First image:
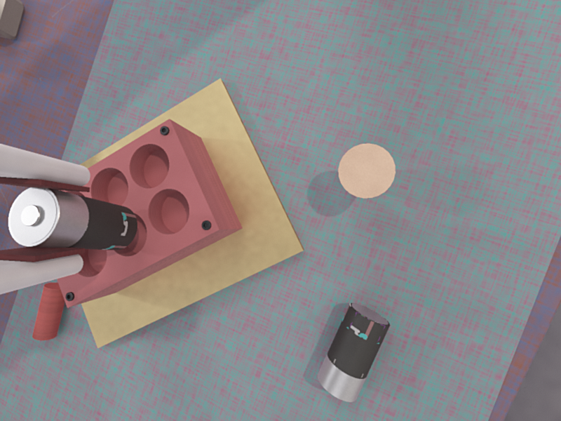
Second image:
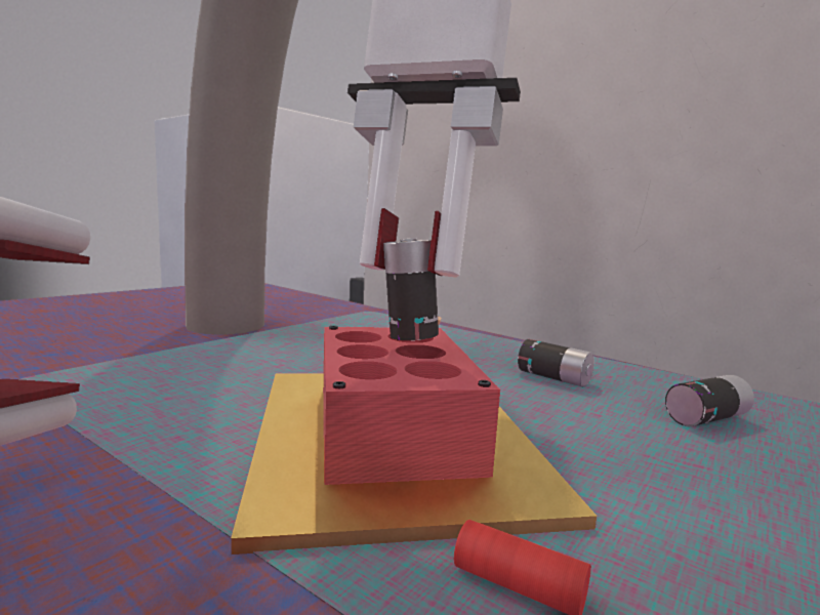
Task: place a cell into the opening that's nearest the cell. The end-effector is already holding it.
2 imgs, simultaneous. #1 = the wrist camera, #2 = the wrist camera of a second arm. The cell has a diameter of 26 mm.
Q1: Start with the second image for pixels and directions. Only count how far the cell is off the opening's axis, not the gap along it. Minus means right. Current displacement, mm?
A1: 3.7 mm

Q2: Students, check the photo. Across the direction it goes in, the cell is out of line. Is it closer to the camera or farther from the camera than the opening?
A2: Farther

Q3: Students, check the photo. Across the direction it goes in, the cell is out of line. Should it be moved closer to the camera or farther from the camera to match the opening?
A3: Closer

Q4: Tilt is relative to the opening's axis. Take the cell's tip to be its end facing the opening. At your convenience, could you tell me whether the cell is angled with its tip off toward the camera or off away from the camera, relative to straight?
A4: Toward

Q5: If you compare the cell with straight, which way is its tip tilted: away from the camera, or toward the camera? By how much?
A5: Toward the camera, 2 degrees

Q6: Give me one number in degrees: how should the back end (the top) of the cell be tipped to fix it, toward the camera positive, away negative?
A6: +2°

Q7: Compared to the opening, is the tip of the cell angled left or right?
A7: Right.
